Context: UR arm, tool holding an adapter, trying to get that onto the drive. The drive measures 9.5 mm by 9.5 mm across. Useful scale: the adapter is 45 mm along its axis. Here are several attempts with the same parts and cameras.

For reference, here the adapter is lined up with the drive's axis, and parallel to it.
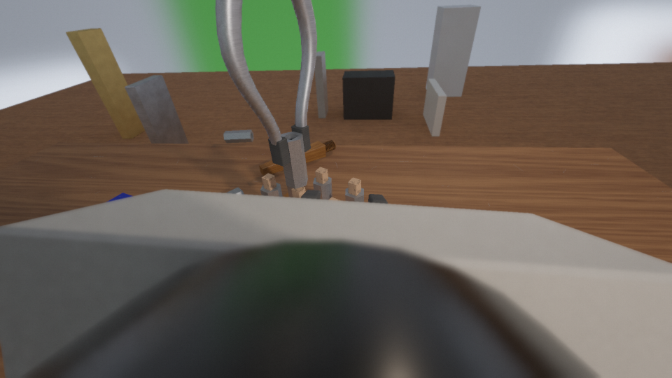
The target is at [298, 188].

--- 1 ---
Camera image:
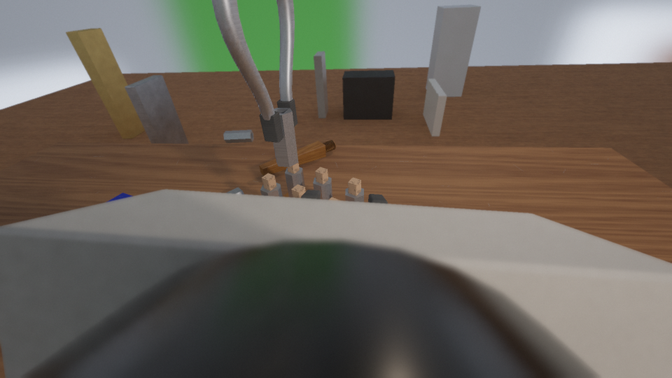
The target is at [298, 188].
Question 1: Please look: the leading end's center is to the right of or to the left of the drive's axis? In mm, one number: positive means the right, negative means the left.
-6.0
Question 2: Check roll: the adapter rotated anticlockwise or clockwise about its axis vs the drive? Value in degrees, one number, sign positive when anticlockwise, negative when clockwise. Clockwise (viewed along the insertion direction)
22
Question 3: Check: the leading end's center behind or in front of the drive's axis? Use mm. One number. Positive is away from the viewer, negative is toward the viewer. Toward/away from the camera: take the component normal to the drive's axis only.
5.6
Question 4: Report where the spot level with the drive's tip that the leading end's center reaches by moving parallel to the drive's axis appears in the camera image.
[291, 185]
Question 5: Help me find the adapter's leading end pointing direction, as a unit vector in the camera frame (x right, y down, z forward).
[0.03, 0.84, 0.55]

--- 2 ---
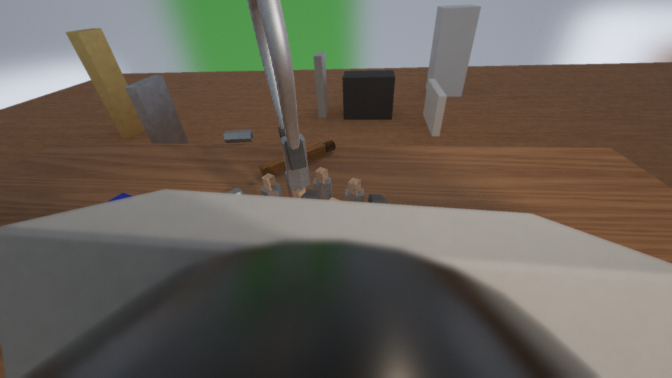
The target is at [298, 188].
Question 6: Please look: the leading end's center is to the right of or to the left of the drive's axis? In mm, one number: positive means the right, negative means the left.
1.4
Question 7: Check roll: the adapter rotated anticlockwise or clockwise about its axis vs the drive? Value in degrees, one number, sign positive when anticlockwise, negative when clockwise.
24
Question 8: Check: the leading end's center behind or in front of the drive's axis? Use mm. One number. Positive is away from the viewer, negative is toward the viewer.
-1.4
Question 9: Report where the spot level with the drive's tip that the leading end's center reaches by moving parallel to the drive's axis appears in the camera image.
[299, 188]
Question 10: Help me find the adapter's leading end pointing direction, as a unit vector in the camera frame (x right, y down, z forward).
[0.03, 0.78, 0.62]

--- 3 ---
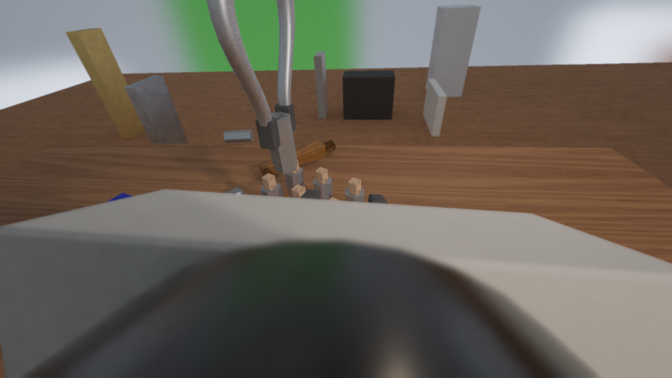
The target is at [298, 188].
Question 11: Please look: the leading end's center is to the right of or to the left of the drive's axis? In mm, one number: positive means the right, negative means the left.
-7.3
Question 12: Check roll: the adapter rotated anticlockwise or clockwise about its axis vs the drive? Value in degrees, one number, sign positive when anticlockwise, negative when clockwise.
-1
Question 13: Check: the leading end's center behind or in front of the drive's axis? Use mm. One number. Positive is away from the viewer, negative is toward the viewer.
-5.2
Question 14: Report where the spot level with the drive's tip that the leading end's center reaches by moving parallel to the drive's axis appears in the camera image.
[290, 192]
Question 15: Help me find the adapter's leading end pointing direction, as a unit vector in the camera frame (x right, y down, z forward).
[0.06, 0.79, 0.61]

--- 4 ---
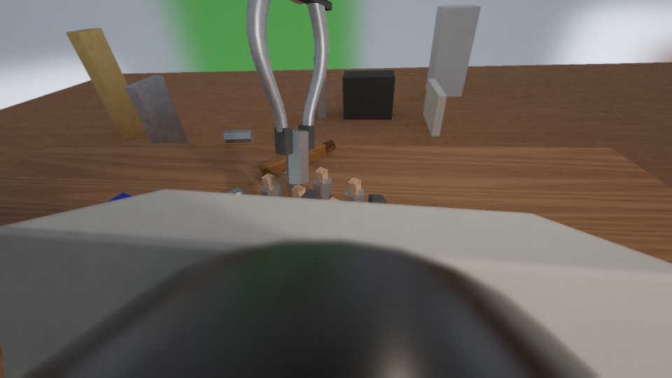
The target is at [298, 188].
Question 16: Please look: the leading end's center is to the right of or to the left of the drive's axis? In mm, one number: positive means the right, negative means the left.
0.1
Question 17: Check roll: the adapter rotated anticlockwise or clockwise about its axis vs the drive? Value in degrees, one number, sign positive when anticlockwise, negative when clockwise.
27
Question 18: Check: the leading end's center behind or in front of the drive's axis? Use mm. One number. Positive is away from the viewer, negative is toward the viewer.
0.2
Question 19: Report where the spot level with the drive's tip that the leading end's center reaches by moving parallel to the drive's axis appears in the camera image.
[298, 188]
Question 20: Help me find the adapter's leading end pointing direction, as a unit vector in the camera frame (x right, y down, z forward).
[-0.02, 0.95, 0.30]

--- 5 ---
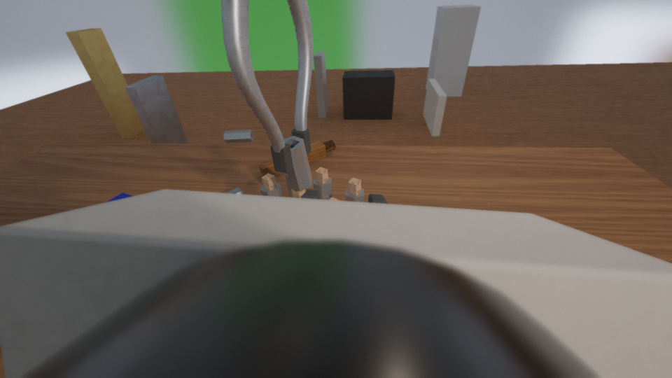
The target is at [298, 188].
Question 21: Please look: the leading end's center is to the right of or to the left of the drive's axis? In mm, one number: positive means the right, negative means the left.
4.2
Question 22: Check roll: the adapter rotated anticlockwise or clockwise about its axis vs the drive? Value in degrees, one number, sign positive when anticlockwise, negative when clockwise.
-2
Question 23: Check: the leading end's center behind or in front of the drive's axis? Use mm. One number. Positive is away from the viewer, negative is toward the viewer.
0.7
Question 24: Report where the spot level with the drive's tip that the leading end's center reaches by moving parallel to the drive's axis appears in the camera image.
[302, 187]
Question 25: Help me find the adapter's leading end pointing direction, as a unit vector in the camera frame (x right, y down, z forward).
[0.10, 0.69, 0.72]

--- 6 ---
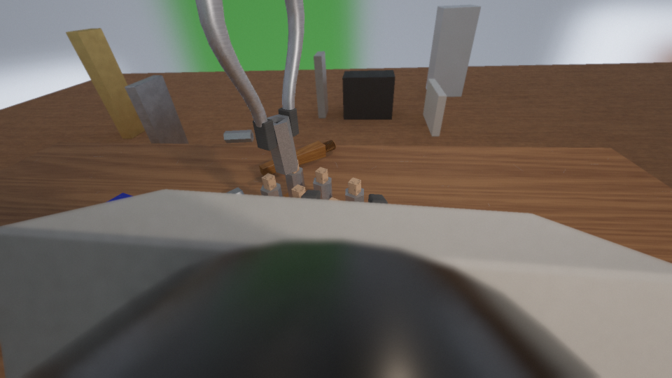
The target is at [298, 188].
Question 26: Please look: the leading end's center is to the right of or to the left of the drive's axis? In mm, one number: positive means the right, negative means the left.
-6.7
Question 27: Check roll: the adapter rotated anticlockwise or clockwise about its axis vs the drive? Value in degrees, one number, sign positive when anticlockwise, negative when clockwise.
3
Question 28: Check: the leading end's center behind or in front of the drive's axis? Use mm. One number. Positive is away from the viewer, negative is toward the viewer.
-0.4
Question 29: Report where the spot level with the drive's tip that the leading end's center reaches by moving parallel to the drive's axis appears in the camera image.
[291, 189]
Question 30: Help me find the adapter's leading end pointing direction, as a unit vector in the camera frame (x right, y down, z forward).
[0.08, 0.78, 0.62]

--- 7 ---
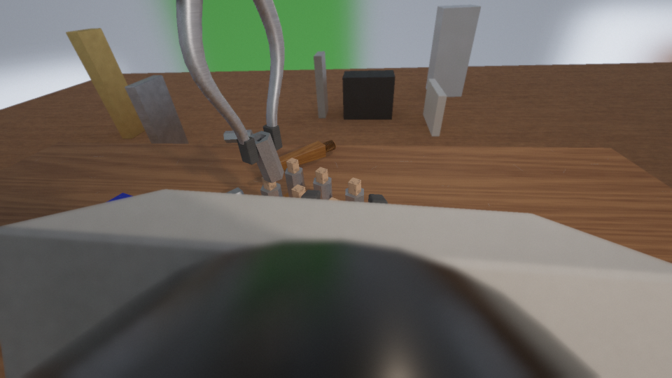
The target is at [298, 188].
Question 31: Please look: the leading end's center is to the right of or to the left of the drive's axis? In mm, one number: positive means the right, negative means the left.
-20.1
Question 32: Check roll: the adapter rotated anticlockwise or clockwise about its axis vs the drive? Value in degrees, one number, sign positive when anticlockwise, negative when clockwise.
0
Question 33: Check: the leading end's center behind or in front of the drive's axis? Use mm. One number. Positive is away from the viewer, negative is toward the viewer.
25.1
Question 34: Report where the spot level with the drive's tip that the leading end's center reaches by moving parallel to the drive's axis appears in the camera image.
[274, 177]
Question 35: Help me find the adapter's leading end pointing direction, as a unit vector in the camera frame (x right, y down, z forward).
[0.14, 0.71, 0.69]
